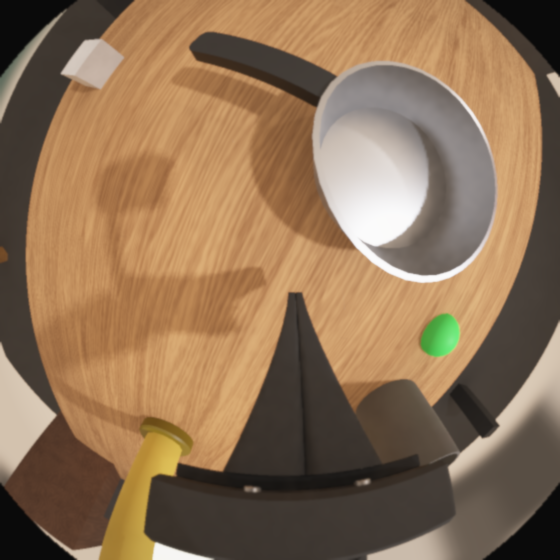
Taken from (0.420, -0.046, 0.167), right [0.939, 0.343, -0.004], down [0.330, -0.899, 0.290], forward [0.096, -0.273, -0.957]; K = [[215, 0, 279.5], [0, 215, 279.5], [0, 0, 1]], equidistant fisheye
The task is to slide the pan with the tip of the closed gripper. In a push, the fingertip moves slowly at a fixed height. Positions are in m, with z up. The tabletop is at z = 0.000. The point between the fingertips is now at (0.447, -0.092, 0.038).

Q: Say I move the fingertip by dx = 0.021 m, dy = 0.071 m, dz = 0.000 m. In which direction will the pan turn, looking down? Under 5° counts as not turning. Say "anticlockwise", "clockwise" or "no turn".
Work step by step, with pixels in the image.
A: The push goes from (294, 299) to (366, 208).
In the image, it goes mostly up.
The center of mass is at (397, 165). Projected to the push's height, it's at (408, 161).
The push's line passes through the center of mass.
Pushing up, through the center of mass, slides it with almost no turn.
Answer: no turn
